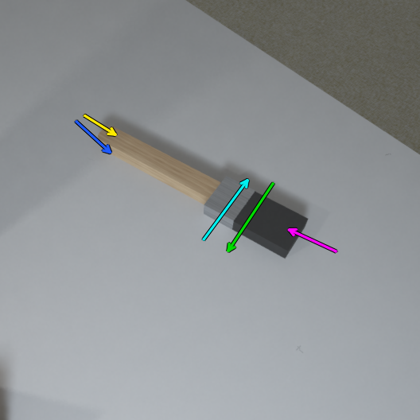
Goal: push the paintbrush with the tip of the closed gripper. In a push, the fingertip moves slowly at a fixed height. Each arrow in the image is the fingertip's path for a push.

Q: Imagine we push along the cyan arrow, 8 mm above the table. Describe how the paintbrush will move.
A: It slides, and turns counterclockwise by about 25° (seen from above).

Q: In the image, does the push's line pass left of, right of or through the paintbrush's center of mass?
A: Right of it

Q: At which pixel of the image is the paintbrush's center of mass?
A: [205, 190]

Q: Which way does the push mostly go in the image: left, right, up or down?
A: up
